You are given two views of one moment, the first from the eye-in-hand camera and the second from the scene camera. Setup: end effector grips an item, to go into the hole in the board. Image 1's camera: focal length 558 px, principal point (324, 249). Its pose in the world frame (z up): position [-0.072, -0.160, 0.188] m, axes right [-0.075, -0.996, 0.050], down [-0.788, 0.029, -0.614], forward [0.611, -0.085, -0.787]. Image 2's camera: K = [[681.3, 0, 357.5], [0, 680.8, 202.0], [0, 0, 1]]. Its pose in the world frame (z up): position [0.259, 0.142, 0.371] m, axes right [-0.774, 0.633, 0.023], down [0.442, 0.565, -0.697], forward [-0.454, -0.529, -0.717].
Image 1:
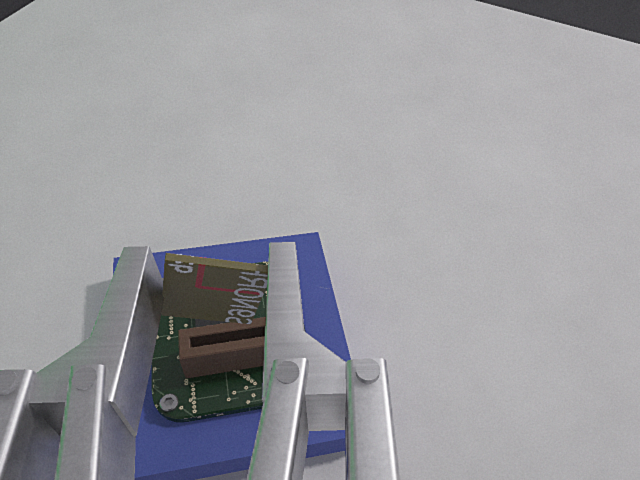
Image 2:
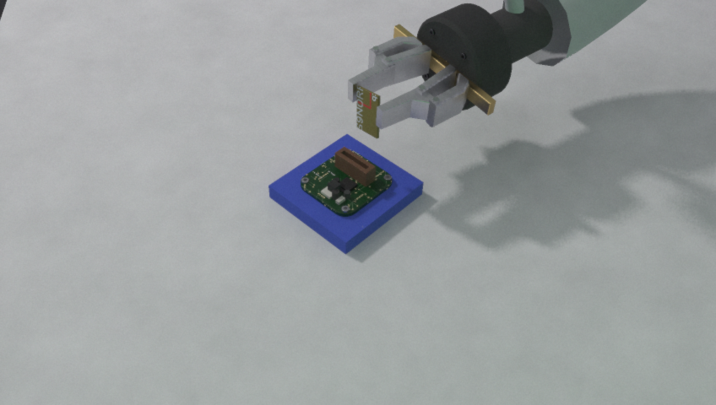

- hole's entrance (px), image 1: (230, 335)
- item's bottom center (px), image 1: (207, 316)
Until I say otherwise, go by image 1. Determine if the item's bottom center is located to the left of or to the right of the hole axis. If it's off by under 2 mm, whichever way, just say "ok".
left
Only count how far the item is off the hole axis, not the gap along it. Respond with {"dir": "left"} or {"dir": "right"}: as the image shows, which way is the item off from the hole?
{"dir": "left"}
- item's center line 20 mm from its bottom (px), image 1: (214, 285)
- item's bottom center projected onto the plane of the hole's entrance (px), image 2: (366, 158)
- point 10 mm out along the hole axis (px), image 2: (355, 149)
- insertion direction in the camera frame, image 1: [-0.05, 0.61, 0.79]
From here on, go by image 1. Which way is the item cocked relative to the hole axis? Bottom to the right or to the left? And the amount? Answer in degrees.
left, 9.9 deg
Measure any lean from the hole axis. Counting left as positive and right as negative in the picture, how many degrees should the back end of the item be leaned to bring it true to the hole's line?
9.9°
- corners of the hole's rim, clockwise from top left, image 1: (189, 337), (269, 324), (271, 334), (189, 347)
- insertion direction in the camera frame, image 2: [-0.02, 0.70, 0.72]
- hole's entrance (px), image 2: (355, 159)
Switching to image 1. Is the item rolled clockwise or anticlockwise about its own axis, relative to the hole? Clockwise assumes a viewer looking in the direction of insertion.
clockwise
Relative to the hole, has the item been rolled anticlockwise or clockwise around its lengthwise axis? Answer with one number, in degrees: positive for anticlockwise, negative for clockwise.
-10.2
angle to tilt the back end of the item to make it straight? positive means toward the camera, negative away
-11.3°
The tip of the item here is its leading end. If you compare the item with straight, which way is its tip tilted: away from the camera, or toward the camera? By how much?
Away from the camera, 11.3 degrees
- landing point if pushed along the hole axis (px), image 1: (216, 358)
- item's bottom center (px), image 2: (367, 132)
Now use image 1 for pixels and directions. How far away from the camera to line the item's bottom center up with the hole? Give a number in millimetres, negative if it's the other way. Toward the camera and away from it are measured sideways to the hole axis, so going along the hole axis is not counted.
+6.6
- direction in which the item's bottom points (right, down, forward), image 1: [-0.27, 0.48, 0.84]
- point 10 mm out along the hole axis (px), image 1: (227, 319)
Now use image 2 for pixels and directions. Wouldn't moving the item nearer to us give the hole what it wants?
Yes
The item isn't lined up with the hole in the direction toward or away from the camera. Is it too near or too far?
Too far
